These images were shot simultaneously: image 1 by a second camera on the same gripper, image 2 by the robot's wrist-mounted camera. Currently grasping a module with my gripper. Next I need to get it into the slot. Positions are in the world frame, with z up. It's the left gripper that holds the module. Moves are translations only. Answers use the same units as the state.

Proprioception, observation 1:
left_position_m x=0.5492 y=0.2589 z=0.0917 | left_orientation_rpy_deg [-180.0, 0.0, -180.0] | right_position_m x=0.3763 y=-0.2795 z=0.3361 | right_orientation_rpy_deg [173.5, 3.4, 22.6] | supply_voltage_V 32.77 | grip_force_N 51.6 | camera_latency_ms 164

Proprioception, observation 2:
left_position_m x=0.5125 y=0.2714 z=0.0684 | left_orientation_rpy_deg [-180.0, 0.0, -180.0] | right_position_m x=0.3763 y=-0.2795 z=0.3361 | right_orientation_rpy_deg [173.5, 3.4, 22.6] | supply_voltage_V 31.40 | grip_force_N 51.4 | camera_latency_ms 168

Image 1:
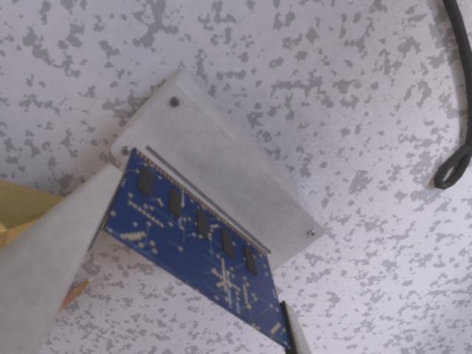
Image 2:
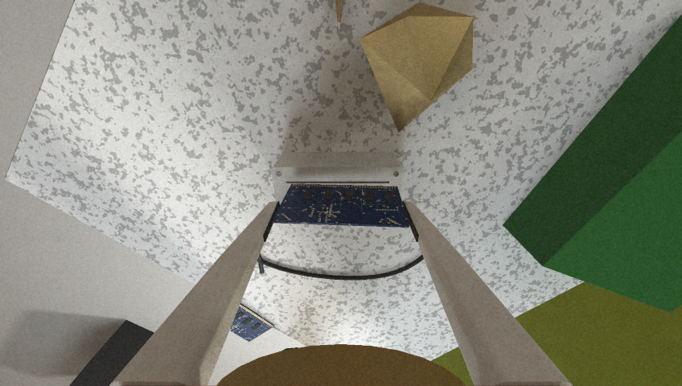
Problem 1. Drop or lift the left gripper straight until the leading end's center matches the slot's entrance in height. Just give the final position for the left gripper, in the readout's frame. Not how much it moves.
x=0.5125 y=0.2714 z=0.0620

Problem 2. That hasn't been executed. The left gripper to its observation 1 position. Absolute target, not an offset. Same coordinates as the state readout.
x=0.5492 y=0.2589 z=0.0917
